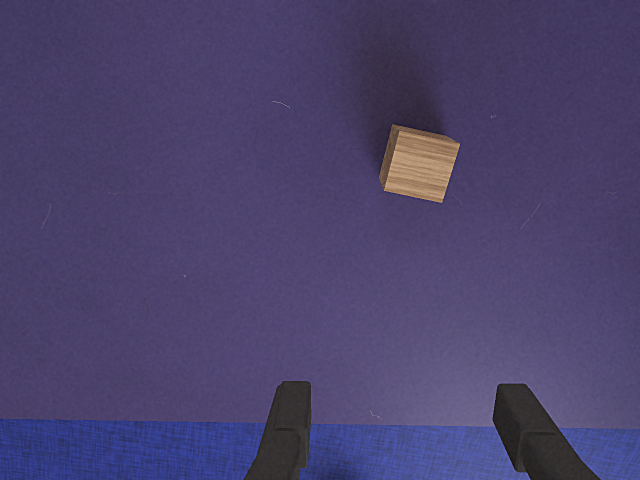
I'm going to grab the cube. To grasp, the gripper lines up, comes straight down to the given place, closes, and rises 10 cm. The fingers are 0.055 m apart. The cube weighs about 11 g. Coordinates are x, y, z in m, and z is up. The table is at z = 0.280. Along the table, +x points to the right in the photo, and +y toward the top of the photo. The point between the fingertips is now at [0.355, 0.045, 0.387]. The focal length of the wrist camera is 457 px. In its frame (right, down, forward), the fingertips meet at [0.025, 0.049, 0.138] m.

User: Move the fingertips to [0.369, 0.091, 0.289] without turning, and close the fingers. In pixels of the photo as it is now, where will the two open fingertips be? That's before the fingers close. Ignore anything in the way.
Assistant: [352, 181] and [470, 181]

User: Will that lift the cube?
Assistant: Yes.

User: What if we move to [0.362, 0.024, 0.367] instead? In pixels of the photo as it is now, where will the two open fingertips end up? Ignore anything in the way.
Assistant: [335, 411] and [490, 414]

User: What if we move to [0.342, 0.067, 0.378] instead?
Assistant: [269, 320] and [451, 322]

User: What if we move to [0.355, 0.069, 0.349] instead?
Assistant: [316, 277] and [468, 277]

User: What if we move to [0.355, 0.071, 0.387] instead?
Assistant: [310, 325] and [506, 327]

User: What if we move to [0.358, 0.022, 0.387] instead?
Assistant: [323, 458] and [496, 461]

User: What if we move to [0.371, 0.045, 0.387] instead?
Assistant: [364, 401] and [549, 403]

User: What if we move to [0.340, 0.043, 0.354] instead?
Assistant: [276, 345] and [424, 346]

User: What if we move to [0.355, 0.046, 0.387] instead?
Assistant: [313, 396] and [497, 399]
